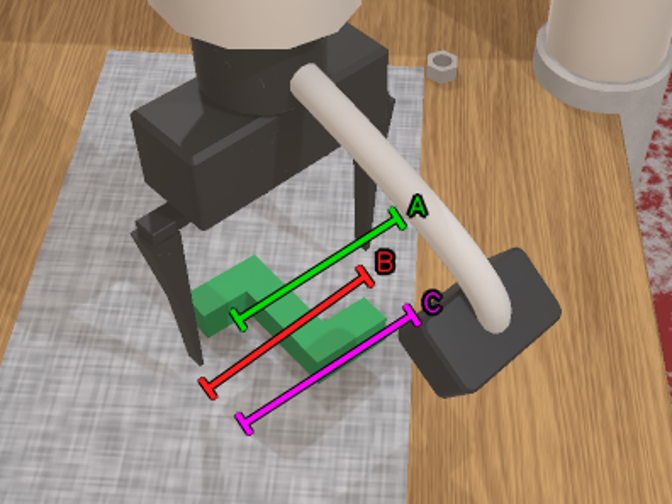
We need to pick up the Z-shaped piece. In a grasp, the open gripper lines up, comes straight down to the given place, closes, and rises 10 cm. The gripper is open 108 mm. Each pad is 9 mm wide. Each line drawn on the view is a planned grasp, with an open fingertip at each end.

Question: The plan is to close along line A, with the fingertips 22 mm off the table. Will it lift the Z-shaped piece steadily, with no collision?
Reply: No.
